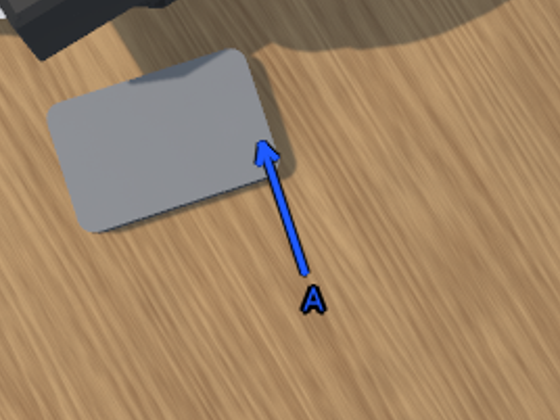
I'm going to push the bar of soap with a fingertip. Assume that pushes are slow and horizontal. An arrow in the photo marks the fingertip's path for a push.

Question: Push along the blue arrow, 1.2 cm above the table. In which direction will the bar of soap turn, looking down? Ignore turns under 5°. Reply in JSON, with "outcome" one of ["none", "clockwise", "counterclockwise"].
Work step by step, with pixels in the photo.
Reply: The push goes from (304, 272) to (262, 144).
In the photo, it goes mostly up.
The center of mass is at (163, 142).
The push's line passes right of the center of mass.
Pushing up, right of the center of mass, turns it counterclockwise.
Answer: {"outcome": "counterclockwise"}
